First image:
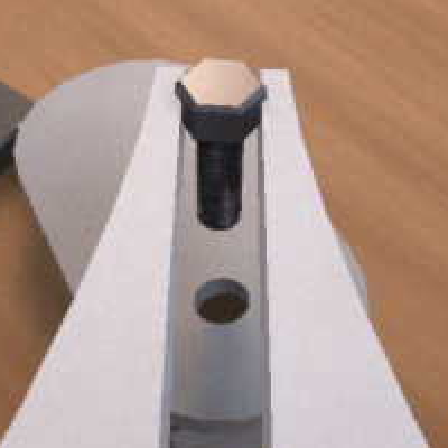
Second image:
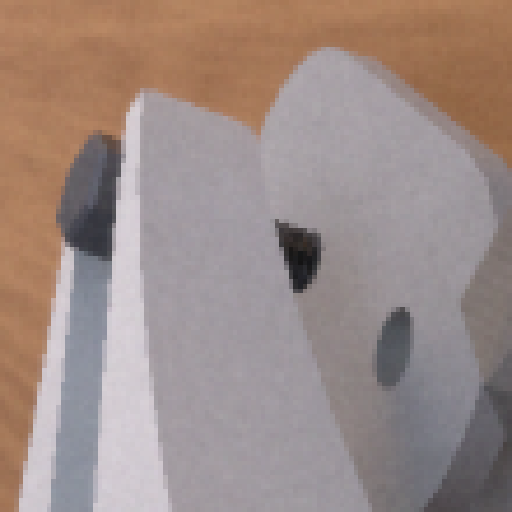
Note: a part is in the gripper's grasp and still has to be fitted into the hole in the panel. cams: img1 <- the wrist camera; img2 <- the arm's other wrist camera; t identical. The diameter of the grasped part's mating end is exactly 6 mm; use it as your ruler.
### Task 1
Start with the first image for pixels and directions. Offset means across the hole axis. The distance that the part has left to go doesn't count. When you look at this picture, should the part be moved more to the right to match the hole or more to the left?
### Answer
left

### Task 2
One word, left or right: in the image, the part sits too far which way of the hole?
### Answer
right

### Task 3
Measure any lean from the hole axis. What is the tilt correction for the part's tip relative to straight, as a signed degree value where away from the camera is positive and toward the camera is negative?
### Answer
+3°

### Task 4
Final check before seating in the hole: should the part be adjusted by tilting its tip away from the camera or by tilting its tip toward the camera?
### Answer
It should be adjusted by tilting its tip 3° away from the camera.

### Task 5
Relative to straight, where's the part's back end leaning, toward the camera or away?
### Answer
It's leaning away from the camera.

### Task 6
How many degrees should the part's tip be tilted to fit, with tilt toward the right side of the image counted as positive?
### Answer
4°

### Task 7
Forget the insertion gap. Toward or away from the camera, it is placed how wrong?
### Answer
Too far away from the camera

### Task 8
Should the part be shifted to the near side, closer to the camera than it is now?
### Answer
Yes

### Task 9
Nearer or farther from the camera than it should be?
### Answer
farther
